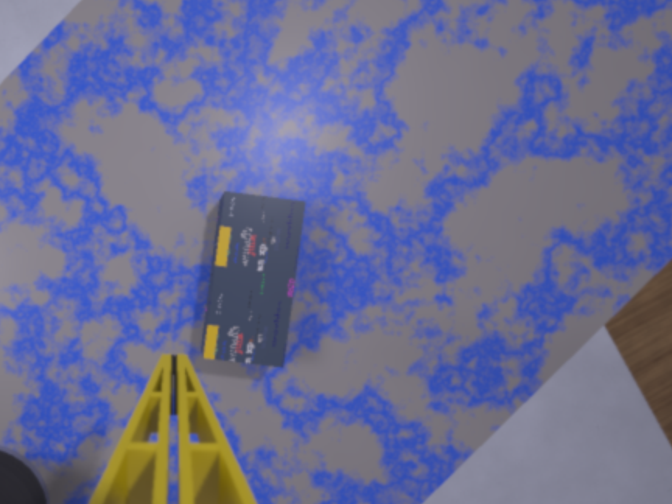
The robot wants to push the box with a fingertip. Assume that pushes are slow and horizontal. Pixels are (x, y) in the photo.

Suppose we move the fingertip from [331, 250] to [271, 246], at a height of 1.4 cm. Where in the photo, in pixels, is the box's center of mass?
[250, 279]

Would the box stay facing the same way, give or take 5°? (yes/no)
no
